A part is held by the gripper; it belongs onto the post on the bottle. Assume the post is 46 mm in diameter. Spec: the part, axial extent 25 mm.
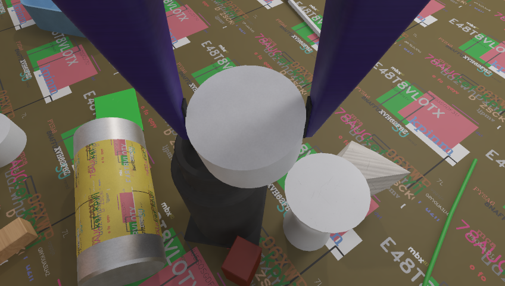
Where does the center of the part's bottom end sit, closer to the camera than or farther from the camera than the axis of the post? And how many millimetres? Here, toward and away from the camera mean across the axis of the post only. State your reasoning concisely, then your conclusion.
Leading end at (249,138), post at (215,142)
Gap along the axis ≈ 15.1 mm
Pushed straight on, it lands at (249,153)
Its miss has a component of 14.3 px closer to the camera
Scale that way ≈ 1.55 px/mm
Offset = 14.3 / 1.55 = 9.2 mm
=> Closer, 9.2 mm

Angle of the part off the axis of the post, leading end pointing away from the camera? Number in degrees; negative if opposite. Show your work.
Leading end at (249,138)
20 mm back along its center line: (245,118)
If it were straight, that would be at (249,114)
The difference has a component of 3.8 px closer to the camera
At about 1.82 px/mm, that's 3.8 / 1.82 = 2.1 mm
Its top leans asin(2.1 / 20) = 6° that way, so its leading end points farther from the camera
=> 6

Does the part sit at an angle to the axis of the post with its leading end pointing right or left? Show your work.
Leading end at (249,138)
20 mm back along its center line: (245,118)
If it were straight, that would be at (249,114)
The difference has a component of 4.3 px left
At about 2.26 px/mm, that's 4.3 / 2.26 = 1.9 mm
Its top leans asin(1.9 / 20) = 5° that way, so its leading end points right
=> Right

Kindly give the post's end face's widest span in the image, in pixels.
79 px

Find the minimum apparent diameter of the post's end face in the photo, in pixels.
66 px

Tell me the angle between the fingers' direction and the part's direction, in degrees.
14°

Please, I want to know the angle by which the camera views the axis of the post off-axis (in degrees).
33°

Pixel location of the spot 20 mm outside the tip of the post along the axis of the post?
(210,121)

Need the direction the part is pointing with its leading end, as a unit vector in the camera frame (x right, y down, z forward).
[0.08, 0.42, 0.90]
